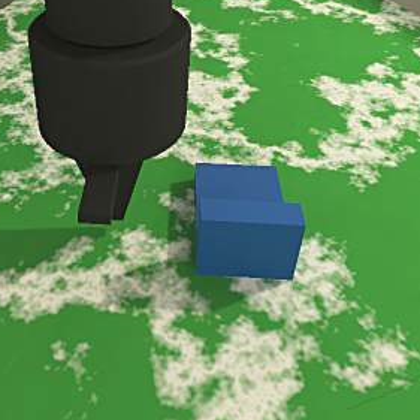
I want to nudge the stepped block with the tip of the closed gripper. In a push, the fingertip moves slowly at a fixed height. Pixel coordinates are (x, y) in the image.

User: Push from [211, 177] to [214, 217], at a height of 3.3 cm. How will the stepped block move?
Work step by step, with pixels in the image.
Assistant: In the image, it goes mostly down.
The center of mass is at [241, 219]. Projected to the push's height, it's at [246, 190].
The push's line passes left of the center of mass.
Pushing down, left of the center of mass, turns it counterclockwise.
Answer: It slides, and turns counterclockwise by about 10° (seen from above).
